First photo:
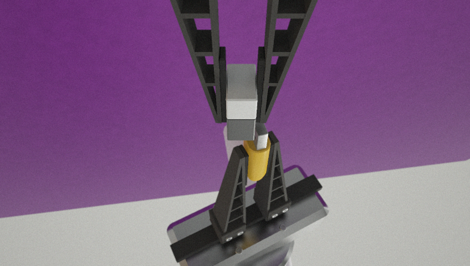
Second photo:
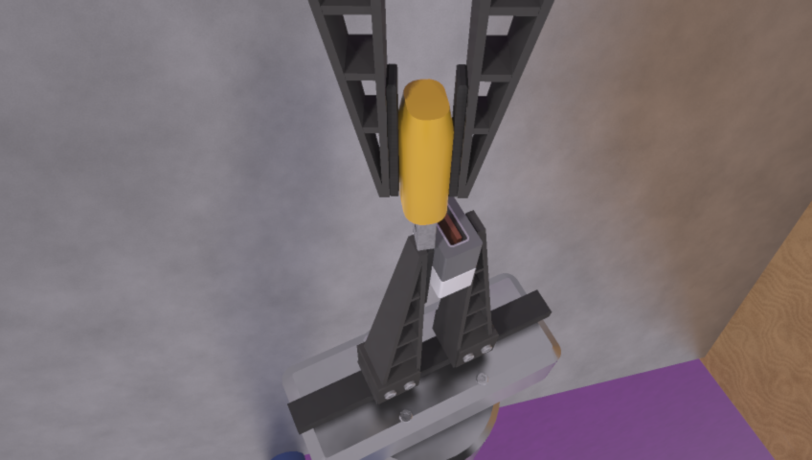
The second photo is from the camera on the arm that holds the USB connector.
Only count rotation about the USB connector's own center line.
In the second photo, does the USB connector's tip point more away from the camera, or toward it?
Away
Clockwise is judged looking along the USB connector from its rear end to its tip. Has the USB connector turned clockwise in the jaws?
No
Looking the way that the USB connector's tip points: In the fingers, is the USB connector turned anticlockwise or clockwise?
Anticlockwise
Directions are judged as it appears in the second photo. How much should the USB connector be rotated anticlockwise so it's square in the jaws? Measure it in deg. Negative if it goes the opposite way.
-11
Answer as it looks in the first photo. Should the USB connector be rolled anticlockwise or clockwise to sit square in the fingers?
Anticlockwise
